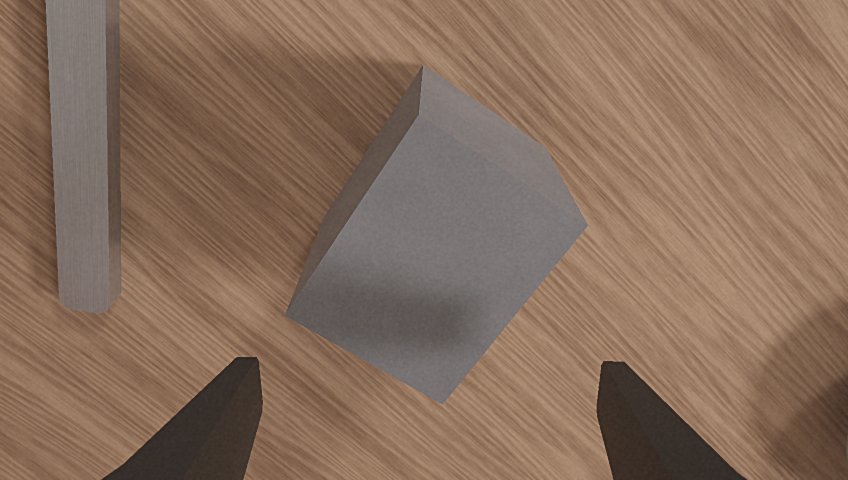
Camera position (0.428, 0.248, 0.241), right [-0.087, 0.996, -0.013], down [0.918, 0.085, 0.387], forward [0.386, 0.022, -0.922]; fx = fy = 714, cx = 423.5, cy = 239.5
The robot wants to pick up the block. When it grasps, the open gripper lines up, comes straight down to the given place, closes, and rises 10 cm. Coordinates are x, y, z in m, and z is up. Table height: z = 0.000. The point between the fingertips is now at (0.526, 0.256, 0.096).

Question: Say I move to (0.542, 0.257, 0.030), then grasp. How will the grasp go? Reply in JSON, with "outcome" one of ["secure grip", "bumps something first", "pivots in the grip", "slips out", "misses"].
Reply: {"outcome": "slips out"}
